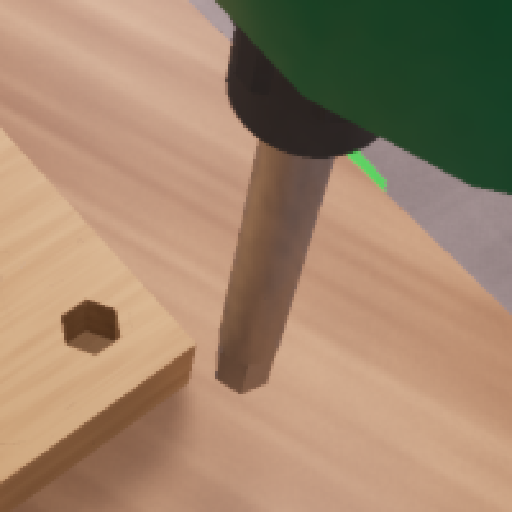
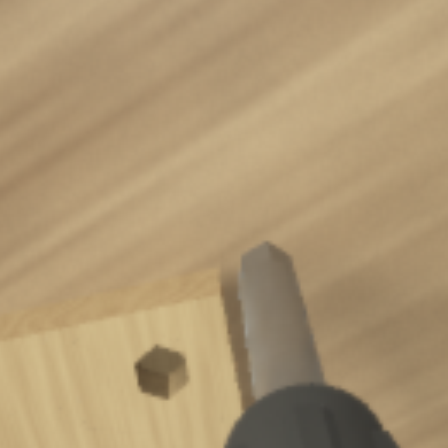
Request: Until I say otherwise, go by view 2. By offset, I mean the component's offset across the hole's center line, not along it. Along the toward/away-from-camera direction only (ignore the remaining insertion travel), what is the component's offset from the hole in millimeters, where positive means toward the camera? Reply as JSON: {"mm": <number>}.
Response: {"mm": 14.6}
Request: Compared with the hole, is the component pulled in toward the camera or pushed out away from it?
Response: Pulled in
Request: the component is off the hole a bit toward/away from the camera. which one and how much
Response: toward, 14.6 mm
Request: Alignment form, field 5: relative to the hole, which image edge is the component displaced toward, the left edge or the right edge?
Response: Right edge
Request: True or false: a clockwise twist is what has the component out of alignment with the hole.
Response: True
